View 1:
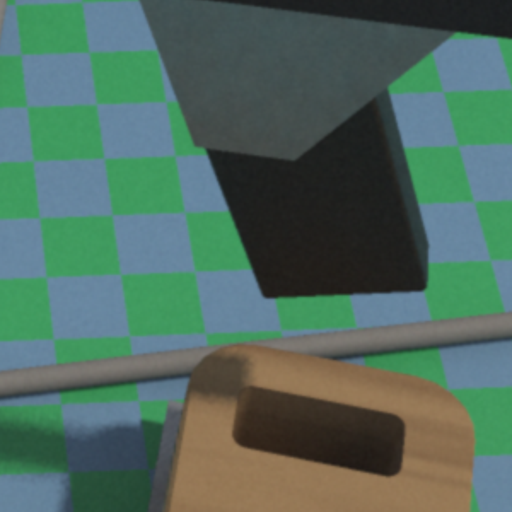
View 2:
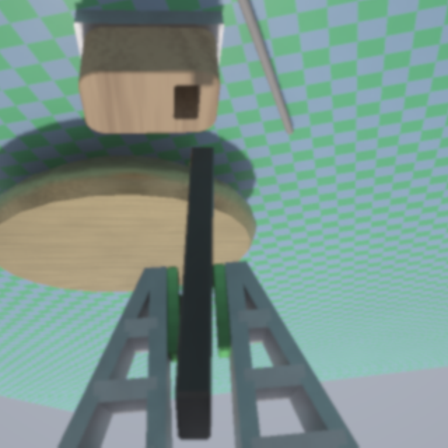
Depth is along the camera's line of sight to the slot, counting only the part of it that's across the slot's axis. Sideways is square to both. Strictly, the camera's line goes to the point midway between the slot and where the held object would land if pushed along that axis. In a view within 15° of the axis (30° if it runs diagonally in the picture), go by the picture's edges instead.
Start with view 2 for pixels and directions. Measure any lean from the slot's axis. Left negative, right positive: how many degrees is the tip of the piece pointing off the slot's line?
4°

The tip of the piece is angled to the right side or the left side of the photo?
It is angled to the right side.

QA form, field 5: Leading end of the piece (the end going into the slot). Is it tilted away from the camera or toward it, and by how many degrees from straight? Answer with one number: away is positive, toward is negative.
20°

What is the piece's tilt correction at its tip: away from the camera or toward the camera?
The tip needs 20° toward the camera.

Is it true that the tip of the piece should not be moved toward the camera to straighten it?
No

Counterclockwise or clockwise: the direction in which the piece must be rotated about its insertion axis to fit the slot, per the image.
clockwise

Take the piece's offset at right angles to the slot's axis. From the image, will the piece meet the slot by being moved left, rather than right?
Yes

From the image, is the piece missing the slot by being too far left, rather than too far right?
No

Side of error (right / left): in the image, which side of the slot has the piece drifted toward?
Right

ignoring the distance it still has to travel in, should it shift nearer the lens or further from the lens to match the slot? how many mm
further from the lens, 1.4 mm

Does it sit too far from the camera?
No.
